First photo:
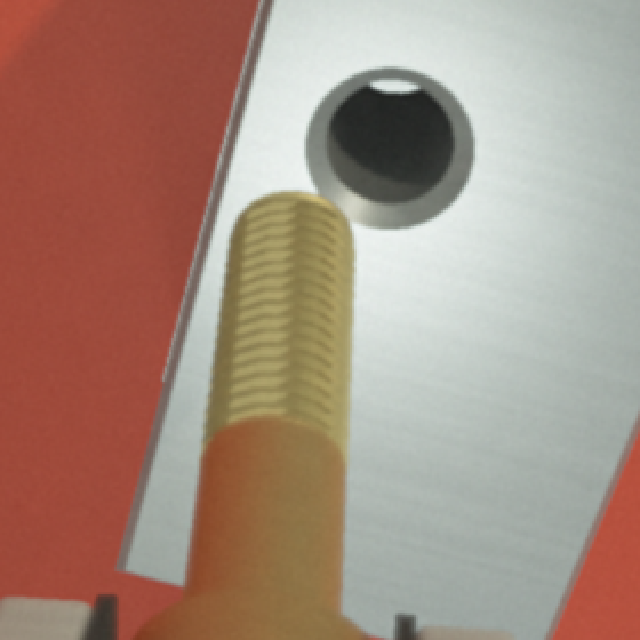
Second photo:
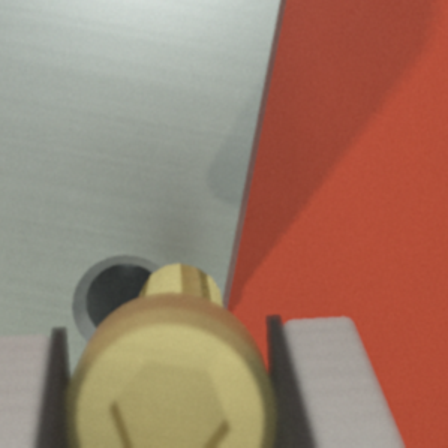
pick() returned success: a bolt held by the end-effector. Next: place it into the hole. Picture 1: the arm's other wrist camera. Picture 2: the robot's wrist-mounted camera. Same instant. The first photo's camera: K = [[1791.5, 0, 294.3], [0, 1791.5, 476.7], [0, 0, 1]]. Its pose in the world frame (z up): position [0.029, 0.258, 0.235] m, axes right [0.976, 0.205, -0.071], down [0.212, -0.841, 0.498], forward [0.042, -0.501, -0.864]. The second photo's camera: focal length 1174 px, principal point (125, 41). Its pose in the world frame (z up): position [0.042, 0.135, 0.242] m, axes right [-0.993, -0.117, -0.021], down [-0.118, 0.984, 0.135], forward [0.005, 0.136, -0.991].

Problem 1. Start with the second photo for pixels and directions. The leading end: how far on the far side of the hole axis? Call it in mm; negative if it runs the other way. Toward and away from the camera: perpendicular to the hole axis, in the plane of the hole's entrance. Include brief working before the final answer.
The second photo: leading end at (180, 304), hole at (125, 307)
The first photo: leading end at (292, 240), hole at (389, 150)
Let g be the gap along the axis, d the offset away from the second photo's camera, and s the offset to the right in the second photo
s ≈ 8.1 mm
In the second photo it looks -0.8 mm out along the axis: 0.35 g + 0.93 d - 0.06 s = -0.8
In the first photo it looks 8.7 mm out along the axis: 0.34 g - 0.94 d - 0.04 s = 8.7
Solving: g = 12.5 mm, d = -5.1 mm
Answer: -5.1
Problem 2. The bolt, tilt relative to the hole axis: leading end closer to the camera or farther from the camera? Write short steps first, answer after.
If it were straight, the bolt would be seen about 20° from end-on
It's seen about 9° from end-on
Its back end leans 20 - 9 = 11° closer to the camera, so its leading end points farther from the camera
Answer: Farther
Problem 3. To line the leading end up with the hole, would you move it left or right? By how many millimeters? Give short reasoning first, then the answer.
Leading end at (180, 304), hole at (125, 307)
Gap along the axis ≈ 12.6 mm
Pushed straight in, it lands at (178, 275)
Its miss has a component of 52.6 px right
Scale that way ≈ 6.52 px/mm
Offset = 52.6 / 6.52 = 8.1 mm
Answer: Left, 8.1 mm
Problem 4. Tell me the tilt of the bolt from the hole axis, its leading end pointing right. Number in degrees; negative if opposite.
2
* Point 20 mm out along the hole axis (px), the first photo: (383, 228)
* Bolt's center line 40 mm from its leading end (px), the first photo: (267, 542)
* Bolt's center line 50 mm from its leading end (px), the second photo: (173, 380)
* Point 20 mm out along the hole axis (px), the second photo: (122, 359)
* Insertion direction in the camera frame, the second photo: [0.02, -0.13, 0.99]
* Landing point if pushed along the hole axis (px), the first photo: (302, 191)
